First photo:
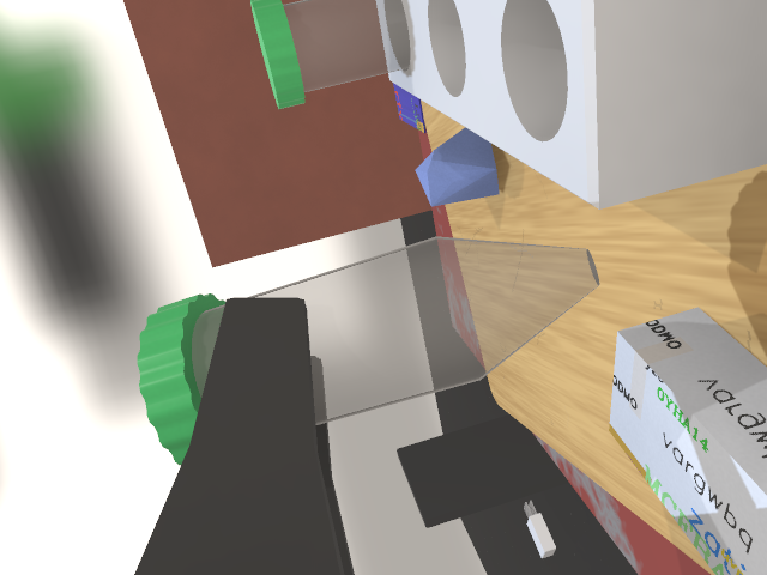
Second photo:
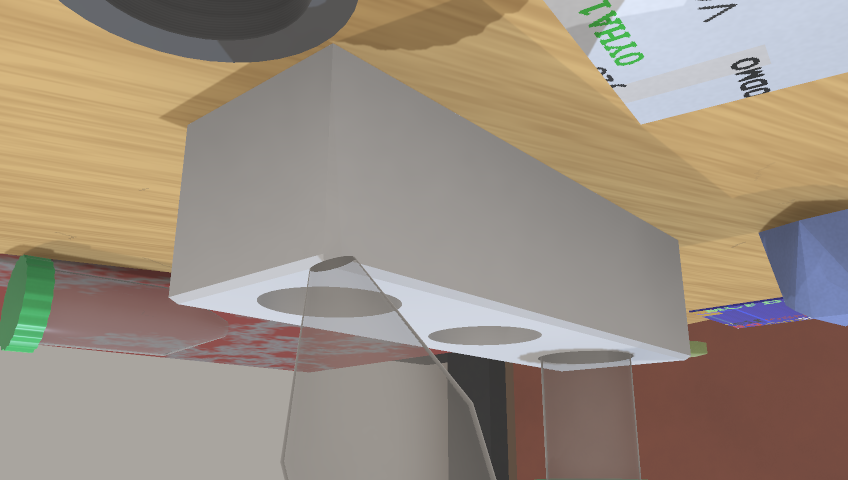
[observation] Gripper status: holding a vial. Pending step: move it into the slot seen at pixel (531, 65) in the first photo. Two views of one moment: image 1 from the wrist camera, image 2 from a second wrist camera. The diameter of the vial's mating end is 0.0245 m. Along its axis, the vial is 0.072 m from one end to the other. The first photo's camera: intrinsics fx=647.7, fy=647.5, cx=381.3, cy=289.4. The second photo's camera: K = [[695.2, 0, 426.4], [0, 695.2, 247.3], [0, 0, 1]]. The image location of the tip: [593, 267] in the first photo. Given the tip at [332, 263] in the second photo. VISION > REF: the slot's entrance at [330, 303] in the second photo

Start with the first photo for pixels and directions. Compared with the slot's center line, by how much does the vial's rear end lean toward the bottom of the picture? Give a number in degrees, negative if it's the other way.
4
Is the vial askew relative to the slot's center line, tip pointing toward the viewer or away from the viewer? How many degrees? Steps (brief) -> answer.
If it were straight, the vial would be seen about 65° from end-on
It's seen about 82° from end-on
Its rear end leans 82 - 65 = 17° away from the viewer, so its tip points toward the viewer
Answer: 17° toward
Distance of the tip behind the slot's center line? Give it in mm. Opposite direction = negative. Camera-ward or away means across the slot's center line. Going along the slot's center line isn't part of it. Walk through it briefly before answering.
The first photo: tip at [593, 267], slot at [531, 65]
The second photo: tip at [332, 263], slot at [330, 303]
Let g be the gap along the axis, d the offset away from the first photo's camera, and s the offset downward in the first photo
s ≈ 34.3 mm
In the first photo it looks -4.5 mm out along the axis: 0.92 g + 0.39 d - 0.06 s = -4.5
In the second photo it looks 0.1 mm across the axis (right is positive): 0.94 d + 0.33 s = 0.1
Solving: g = 2.4 mm, d = -11.9 mm
Answer: -11.9
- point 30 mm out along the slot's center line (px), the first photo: [362, 106]
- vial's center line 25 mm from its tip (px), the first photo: [441, 312]
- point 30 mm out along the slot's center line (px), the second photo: [323, 478]
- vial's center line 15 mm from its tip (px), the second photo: [363, 376]
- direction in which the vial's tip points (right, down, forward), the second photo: [-0.29, -0.94, 0.21]
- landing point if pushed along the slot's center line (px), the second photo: [333, 244]
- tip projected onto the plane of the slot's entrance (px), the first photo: [608, 263]
